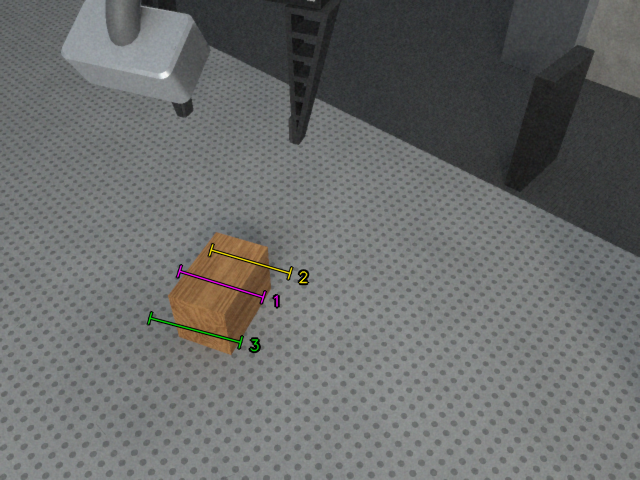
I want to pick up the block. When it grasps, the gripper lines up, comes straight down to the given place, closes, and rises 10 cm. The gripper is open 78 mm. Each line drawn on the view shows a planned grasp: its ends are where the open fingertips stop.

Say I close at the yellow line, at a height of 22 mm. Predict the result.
A finger catches its edge, and pushes it aside.
